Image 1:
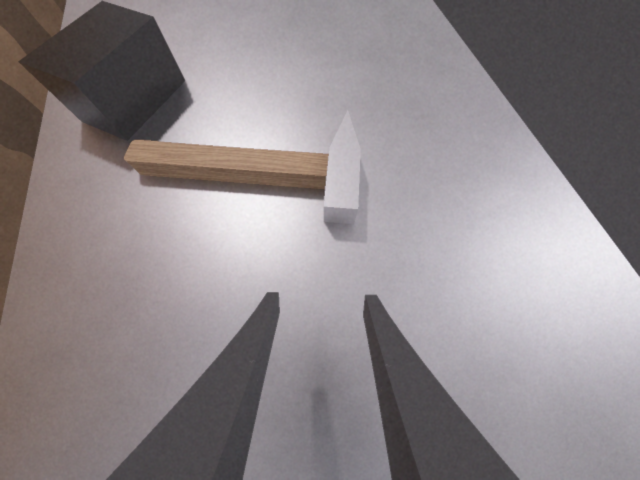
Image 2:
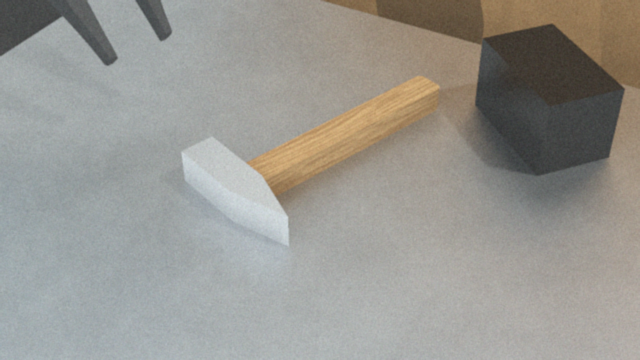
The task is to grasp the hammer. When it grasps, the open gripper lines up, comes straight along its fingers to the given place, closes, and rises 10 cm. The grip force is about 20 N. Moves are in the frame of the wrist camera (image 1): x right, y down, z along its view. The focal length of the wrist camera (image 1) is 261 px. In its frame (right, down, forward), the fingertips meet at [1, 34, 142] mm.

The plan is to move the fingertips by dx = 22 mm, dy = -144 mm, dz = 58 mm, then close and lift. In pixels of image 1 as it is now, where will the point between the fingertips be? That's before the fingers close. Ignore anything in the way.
[350, 97]

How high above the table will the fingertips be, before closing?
69 mm

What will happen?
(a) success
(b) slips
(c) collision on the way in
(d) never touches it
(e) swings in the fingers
d

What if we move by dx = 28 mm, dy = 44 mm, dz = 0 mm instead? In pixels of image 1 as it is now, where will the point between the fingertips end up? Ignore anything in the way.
[373, 383]

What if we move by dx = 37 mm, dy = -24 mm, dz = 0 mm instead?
[388, 258]

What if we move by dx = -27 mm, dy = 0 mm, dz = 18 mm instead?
[277, 295]
